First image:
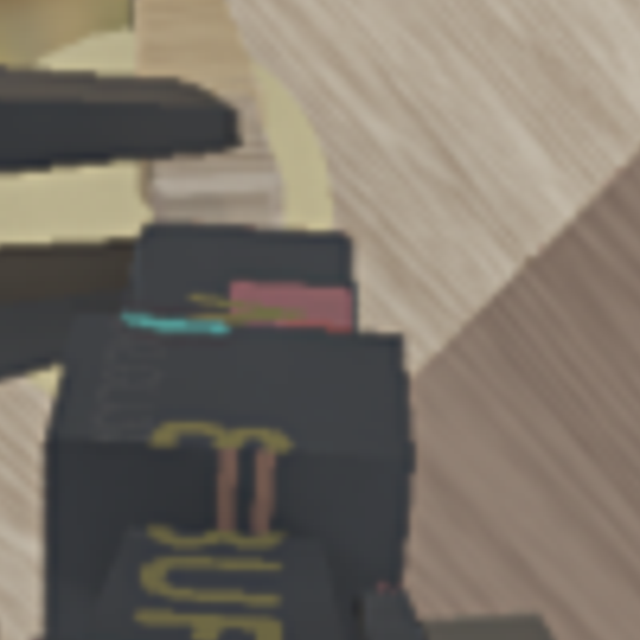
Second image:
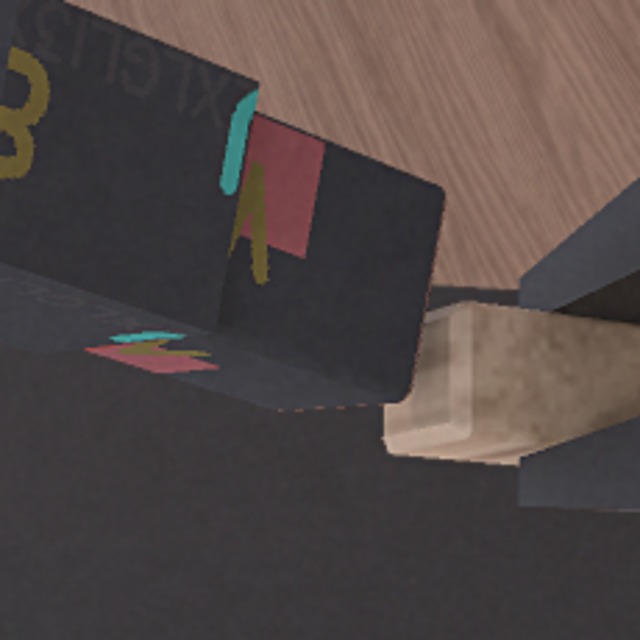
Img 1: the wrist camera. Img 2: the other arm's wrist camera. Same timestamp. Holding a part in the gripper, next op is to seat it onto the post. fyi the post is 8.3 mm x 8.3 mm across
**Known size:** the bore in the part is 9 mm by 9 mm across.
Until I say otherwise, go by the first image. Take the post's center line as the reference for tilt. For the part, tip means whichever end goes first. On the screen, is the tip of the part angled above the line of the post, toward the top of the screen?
Yes

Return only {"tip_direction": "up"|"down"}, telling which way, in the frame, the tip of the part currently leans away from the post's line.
{"tip_direction": "up"}

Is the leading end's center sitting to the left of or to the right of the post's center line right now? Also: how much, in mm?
right, 1.2 mm

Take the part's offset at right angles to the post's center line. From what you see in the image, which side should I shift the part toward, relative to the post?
The left

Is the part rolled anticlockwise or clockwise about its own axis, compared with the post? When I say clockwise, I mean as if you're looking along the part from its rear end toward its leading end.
clockwise

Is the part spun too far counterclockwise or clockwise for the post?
Clockwise

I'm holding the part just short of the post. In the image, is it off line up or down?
down

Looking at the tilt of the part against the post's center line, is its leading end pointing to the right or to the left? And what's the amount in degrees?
right, 4 deg

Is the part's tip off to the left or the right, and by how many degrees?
The right, 4°
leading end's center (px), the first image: (242, 323)
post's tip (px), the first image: (220, 242)
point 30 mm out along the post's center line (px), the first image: (243, 363)
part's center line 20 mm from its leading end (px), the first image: (230, 466)
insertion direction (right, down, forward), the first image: [-0.02, -0.31, 0.95]
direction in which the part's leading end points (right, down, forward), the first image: [0.06, -0.46, 0.89]
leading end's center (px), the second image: (359, 303)
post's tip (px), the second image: (416, 378)
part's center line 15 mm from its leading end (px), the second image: (165, 233)
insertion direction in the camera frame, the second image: [0.87, 0.00, 0.48]
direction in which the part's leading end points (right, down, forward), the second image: [0.82, 0.15, 0.55]
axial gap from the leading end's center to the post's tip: 3.5 mm
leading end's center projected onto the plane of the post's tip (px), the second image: (405, 309)
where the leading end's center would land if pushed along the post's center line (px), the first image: (239, 310)

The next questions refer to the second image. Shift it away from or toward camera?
Toward

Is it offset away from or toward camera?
Away
